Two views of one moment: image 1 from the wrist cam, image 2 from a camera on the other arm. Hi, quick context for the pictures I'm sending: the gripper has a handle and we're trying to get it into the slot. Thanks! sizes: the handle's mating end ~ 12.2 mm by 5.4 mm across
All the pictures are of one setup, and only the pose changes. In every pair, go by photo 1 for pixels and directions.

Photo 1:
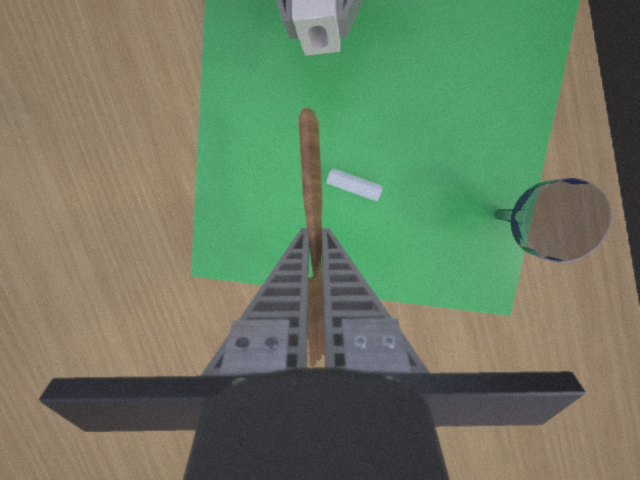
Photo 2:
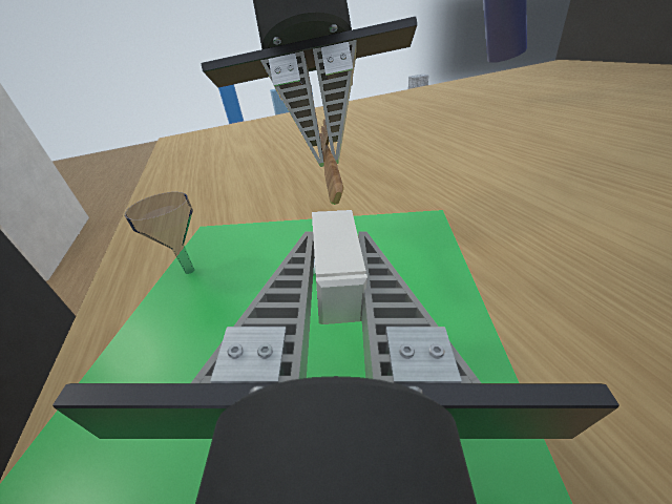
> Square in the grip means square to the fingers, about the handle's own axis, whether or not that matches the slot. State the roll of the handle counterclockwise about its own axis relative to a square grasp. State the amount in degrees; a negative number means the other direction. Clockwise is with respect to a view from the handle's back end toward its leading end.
+28.2
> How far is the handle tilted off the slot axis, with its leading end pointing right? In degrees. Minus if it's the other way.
-1.7
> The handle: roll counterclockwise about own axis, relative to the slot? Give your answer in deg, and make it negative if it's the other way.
+18.6
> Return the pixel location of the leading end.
(308, 110)

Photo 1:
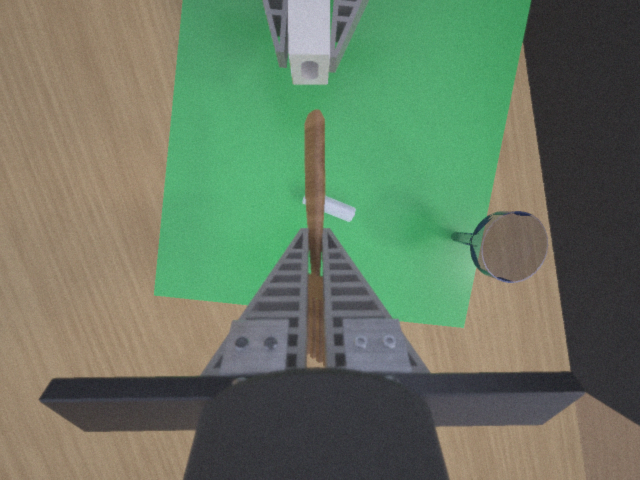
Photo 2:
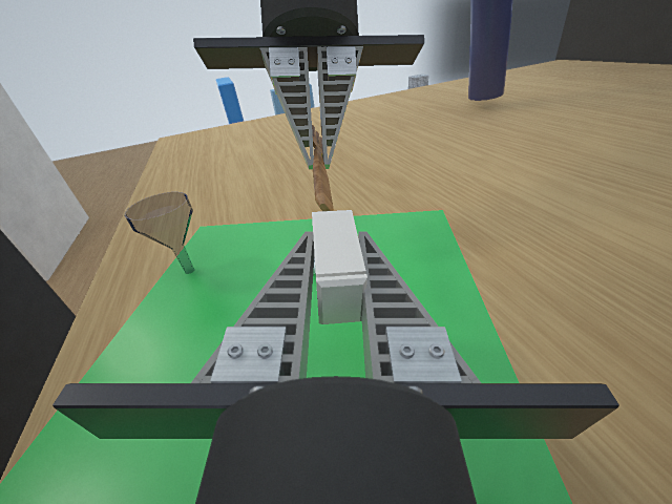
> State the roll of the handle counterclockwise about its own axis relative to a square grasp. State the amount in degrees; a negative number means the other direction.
-31.7
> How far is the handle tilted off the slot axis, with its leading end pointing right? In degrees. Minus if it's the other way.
-0.1
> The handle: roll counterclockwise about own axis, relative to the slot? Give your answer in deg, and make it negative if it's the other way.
-31.7
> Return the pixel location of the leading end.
(314, 112)

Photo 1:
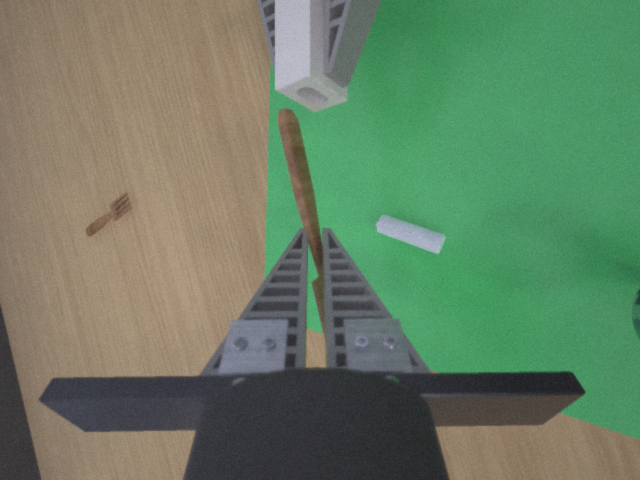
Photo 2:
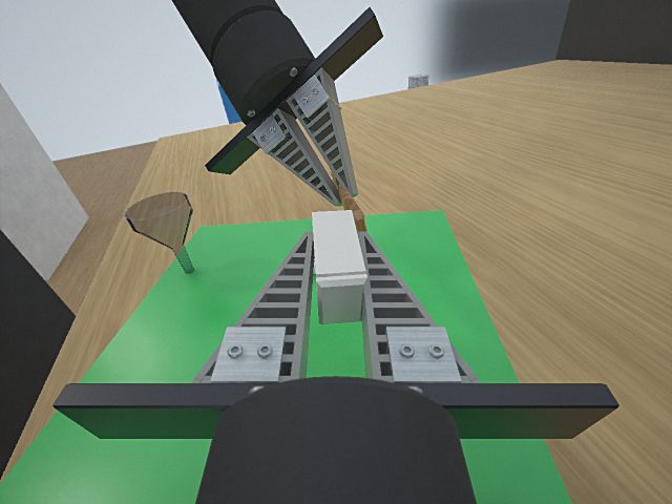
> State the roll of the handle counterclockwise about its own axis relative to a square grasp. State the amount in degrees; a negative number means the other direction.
+26.3
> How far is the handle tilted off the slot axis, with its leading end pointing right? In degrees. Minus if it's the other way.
-12.6
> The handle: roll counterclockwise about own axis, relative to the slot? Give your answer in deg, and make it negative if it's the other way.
-10.6
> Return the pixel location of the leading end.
(285, 110)

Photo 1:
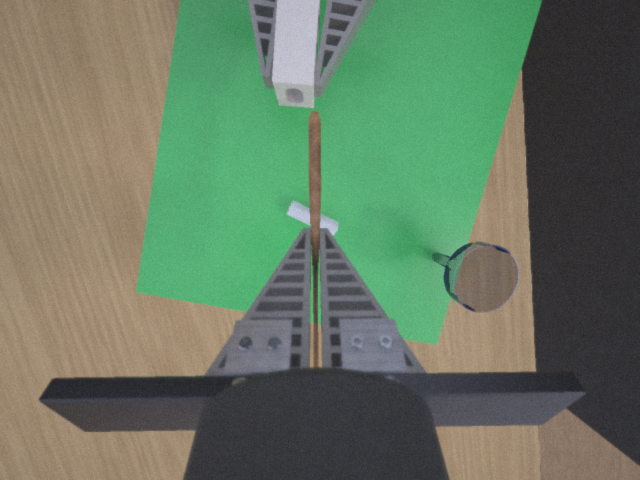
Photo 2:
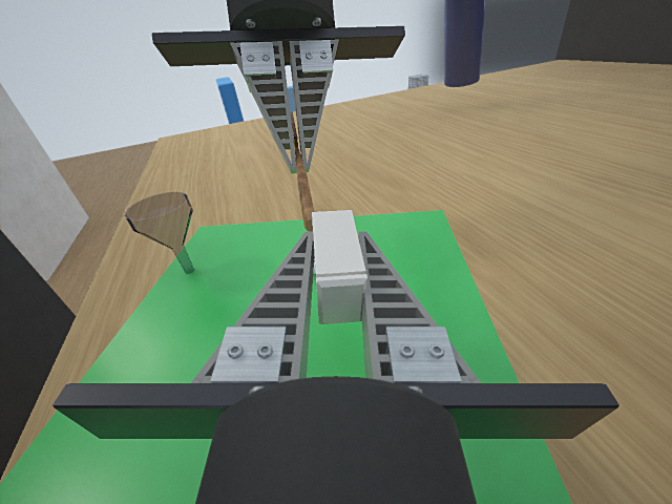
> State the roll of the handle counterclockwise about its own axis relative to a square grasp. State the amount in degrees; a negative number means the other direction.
0.0
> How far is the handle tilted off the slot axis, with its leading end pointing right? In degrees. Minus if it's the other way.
-4.3
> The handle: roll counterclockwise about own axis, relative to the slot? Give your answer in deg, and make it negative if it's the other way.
0.0
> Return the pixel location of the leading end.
(314, 114)
